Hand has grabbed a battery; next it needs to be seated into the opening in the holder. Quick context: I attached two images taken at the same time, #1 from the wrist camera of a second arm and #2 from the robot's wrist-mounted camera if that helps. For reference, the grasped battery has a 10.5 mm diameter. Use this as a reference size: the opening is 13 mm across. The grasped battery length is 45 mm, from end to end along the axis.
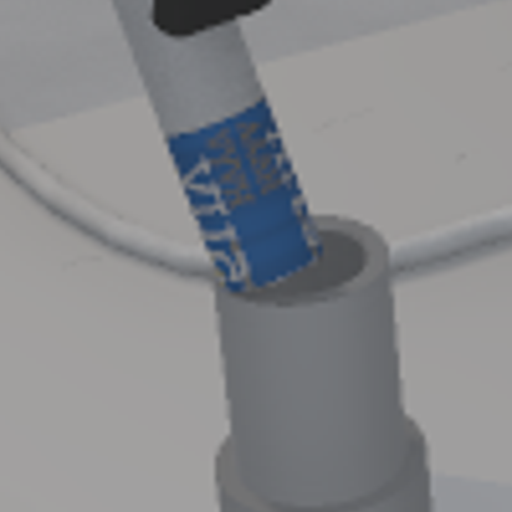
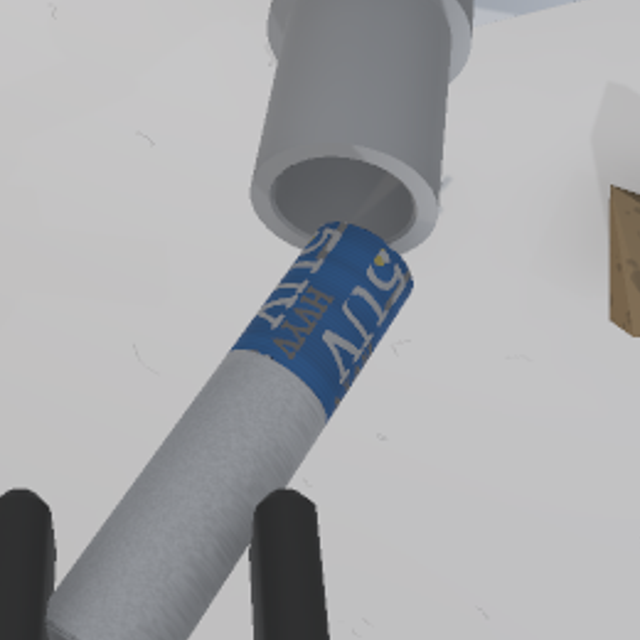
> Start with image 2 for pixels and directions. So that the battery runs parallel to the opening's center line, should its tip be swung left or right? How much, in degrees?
Left, 23°
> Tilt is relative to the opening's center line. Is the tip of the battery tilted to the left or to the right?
The tip is tilted to the right.
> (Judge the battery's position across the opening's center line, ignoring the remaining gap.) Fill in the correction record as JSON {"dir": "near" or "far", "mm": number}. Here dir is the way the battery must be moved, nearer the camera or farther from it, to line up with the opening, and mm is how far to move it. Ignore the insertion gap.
{"dir": "near", "mm": 5.2}
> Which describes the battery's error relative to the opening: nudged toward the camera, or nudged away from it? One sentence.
It's nudged away from the camera.
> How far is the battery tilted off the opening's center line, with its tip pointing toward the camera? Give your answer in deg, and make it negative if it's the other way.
2
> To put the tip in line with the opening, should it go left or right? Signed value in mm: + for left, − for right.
2.8
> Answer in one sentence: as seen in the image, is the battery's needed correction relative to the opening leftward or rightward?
Its needed correction is leftward.
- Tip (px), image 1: [274, 271]
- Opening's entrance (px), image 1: [300, 259]
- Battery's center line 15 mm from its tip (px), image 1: [219, 128]
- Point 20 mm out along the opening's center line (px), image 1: [281, 77]
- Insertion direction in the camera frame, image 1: [0.08, 0.92, 0.38]
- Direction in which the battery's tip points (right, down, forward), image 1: [0.35, 0.93, 0.09]
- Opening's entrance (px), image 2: [342, 205]
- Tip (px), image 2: [365, 259]
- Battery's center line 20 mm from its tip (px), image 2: [253, 422]
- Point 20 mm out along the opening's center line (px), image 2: [314, 393]
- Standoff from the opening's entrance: 2.0 mm
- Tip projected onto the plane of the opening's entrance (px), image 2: [367, 242]
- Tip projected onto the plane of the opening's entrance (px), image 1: [275, 289]
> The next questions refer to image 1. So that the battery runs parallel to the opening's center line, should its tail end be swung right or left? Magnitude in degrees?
Right, 15°
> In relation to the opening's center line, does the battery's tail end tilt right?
No
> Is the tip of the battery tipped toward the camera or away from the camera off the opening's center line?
Toward
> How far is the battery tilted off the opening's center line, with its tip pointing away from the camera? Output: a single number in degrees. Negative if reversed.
-18
